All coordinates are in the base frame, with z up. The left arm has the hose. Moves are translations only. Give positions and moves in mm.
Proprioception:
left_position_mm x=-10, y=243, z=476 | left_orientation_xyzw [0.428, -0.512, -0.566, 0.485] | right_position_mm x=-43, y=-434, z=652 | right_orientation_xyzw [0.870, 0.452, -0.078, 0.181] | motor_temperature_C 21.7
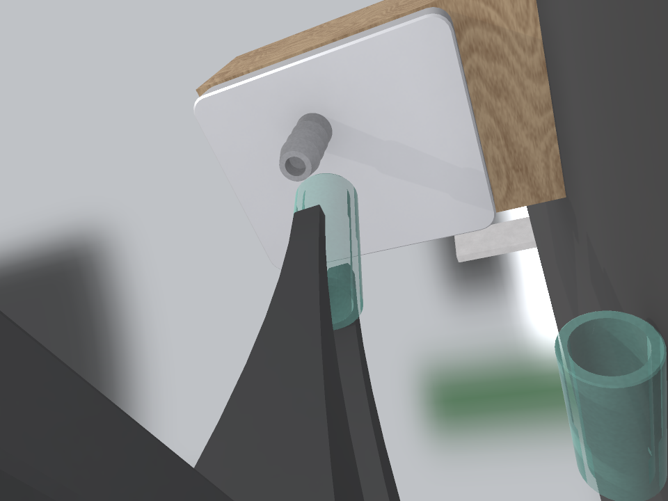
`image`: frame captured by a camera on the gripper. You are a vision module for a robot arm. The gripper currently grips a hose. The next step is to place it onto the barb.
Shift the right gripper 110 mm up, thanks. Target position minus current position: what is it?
x=0, y=0, z=110
